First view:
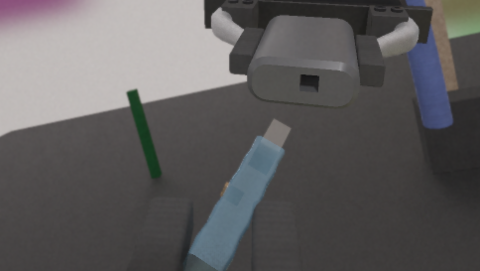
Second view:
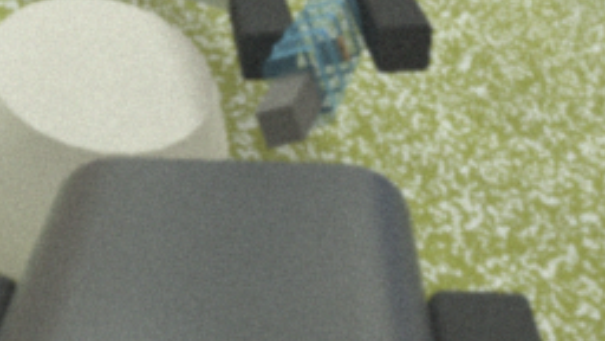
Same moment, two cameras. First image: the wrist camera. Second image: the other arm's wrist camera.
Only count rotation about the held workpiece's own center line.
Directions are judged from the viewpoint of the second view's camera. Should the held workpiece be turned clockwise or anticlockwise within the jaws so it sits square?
clockwise
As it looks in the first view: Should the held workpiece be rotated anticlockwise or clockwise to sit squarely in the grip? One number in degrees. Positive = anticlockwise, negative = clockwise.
19
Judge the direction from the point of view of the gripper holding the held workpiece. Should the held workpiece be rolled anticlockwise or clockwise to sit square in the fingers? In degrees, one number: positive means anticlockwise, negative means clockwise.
19
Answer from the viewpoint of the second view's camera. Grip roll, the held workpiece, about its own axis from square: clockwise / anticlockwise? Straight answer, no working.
anticlockwise
